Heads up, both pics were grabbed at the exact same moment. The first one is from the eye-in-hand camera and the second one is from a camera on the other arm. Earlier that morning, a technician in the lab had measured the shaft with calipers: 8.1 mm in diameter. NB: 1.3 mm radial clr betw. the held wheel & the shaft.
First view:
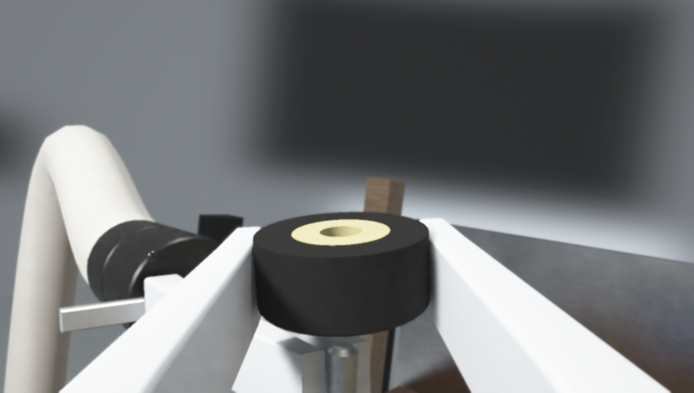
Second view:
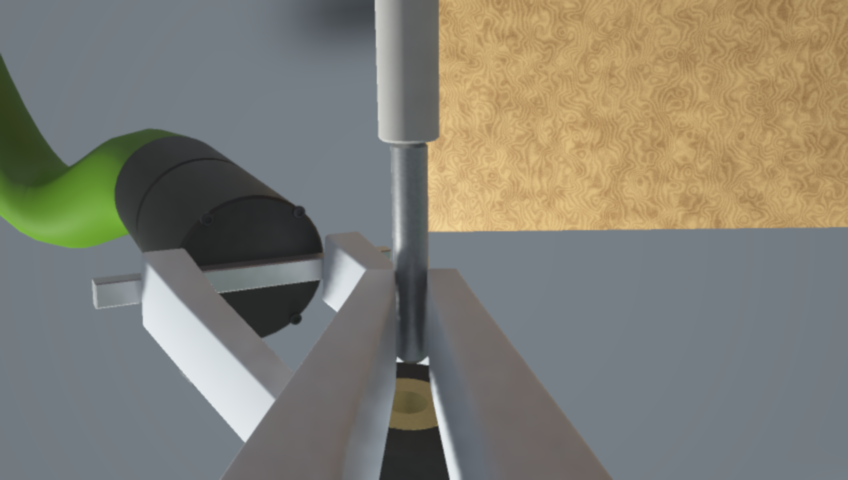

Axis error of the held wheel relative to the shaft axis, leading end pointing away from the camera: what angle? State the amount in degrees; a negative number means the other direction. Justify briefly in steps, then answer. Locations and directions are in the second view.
Leading end at x=406, y=402
10 mm back along its center line: x=403, y=437
If it were straight, that would be at x=406, y=437
The difference has a component of 0.4 px farther from the camera
At about 2.18 px/mm, that's 0.4 / 2.18 = 0.2 mm
Its back end leans asin(0.2 / 10) = 1° that way, so its leading end points closer to the camera
=> -1

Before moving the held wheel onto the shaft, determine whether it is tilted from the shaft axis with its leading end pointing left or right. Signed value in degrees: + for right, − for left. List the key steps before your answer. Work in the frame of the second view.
Leading end at x=406, y=402
10 mm back along its center line: x=403, y=437
If it were straight, that would be at x=406, y=437
The difference has a component of 3.6 px left
At about 4.01 px/mm, that's 3.6 / 4.01 = 0.9 mm
Its back end leans asin(0.9 / 10) = 5° that way, so its leading end points right
=> 5

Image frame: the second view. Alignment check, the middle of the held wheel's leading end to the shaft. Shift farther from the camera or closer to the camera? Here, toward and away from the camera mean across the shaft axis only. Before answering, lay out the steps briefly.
The second view: leading end at x=406, y=402, shaft at x=412, y=358
The first view: leading end at x=344, y=302, shaft at x=343, y=345
Let g be the gap along the axis, d the offset away from the second view's camera, and s the offset to the right in the second view
s ≈ -1.7 mm
In the second view it looks 10.5 mm out along the axis: 0.9 g - 0.44 d = 10.5
In the first view it looks 0.0 mm across the axis (right is positive): 0.52 d + 0.86 s = 0.0
Solving: g = 13.0 mm, d = 2.8 mm
=> Closer

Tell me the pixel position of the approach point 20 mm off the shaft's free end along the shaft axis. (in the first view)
x=344, y=272

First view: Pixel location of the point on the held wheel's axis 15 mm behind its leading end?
x=341, y=245

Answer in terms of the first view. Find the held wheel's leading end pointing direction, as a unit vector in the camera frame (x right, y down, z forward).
[0.04, 0.98, 0.20]

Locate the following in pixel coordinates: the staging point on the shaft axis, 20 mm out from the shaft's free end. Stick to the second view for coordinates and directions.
x=413, y=433

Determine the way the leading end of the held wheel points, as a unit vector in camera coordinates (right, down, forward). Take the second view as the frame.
[0.08, -0.95, -0.31]

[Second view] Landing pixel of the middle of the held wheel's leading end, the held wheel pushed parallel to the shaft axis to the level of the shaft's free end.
x=405, y=353

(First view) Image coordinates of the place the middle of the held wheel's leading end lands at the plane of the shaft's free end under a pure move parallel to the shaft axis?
x=342, y=350
